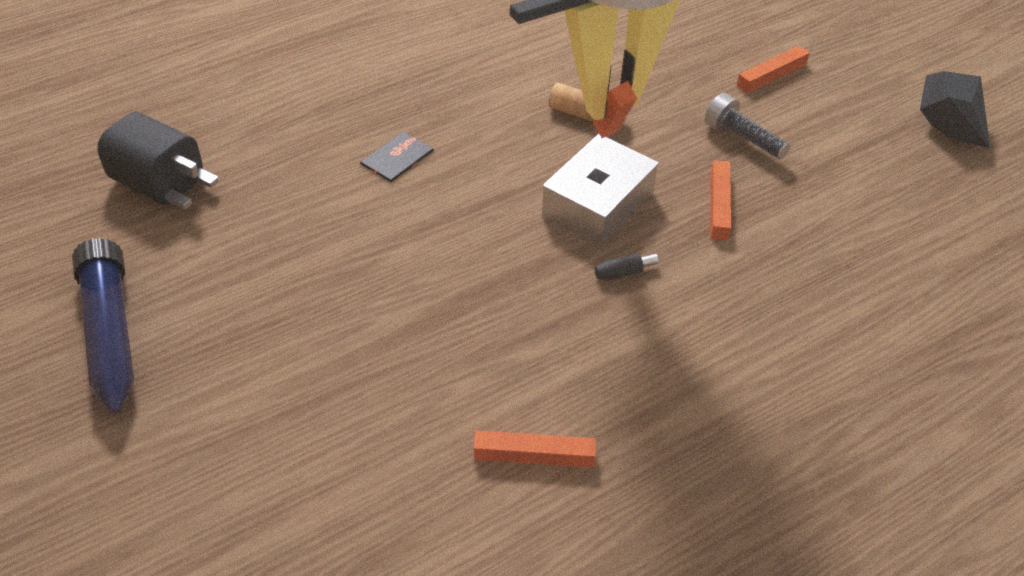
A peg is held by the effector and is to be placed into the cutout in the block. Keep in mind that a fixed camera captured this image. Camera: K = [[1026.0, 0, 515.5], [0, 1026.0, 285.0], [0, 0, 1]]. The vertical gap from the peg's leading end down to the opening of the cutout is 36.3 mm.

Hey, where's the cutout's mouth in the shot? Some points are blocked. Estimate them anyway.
[598, 176]

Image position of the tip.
[605, 127]

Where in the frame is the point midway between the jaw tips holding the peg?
[611, 110]

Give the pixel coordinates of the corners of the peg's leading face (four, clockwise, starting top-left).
[593, 123], [608, 115], [617, 131], [601, 139]

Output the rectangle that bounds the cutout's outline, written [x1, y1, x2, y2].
[585, 167, 610, 185]

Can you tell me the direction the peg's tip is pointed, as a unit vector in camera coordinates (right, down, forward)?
[-0.07, 0.13, 0.99]

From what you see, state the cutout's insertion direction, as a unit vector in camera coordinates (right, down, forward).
[-0.02, 0.67, 0.74]

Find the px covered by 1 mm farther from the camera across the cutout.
1.2

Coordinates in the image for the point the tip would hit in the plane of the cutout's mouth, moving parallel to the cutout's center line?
[599, 177]

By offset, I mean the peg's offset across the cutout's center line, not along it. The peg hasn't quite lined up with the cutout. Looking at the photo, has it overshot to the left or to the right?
It has overshot to the right.

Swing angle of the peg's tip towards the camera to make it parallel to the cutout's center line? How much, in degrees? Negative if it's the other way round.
33.6

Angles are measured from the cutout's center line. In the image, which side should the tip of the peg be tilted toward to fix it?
Right

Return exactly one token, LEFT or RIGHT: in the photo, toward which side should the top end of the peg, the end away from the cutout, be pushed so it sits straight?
LEFT

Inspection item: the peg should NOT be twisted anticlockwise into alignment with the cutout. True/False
False

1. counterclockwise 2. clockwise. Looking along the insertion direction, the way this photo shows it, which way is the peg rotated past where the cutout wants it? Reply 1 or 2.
2

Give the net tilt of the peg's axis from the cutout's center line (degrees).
34.3
